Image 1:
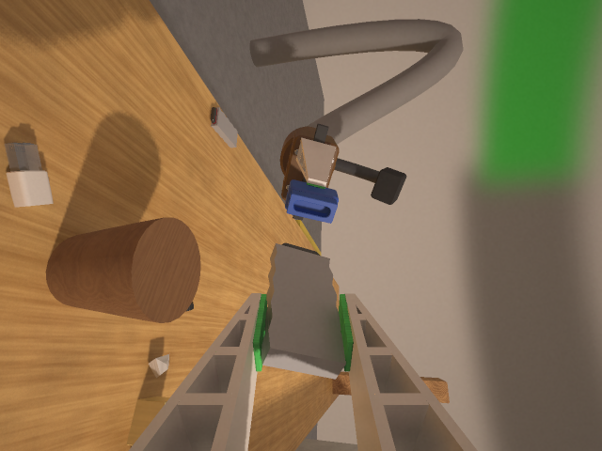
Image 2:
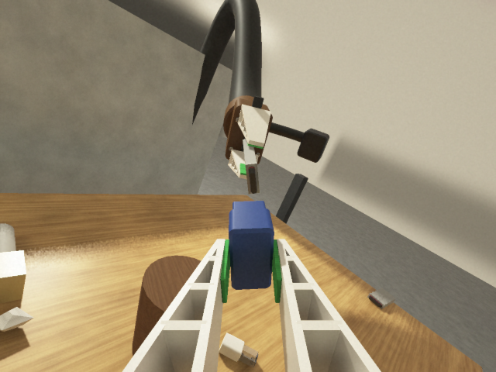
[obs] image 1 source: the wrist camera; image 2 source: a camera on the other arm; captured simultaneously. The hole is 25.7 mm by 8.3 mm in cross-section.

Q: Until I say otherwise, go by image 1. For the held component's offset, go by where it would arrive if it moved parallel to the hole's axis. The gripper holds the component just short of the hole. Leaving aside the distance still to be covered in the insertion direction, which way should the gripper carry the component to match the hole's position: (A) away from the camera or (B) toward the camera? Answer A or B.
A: A
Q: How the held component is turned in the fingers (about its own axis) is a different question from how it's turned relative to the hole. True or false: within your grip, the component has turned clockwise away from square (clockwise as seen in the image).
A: True
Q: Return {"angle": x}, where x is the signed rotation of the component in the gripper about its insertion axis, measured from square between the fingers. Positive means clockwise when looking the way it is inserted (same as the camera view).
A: {"angle": 19.8}
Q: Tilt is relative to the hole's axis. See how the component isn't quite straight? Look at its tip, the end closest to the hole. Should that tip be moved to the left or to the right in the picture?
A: Right
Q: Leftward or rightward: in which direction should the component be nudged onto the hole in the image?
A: Rightward
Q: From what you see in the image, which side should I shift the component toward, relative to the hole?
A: The right
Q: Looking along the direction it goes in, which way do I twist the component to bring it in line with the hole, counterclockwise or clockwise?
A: Twist it 5.5° counterclockwise.
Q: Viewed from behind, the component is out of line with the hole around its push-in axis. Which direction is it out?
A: Clockwise
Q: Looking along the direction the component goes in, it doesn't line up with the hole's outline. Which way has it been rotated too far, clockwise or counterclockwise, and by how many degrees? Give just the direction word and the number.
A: clockwise 5.5
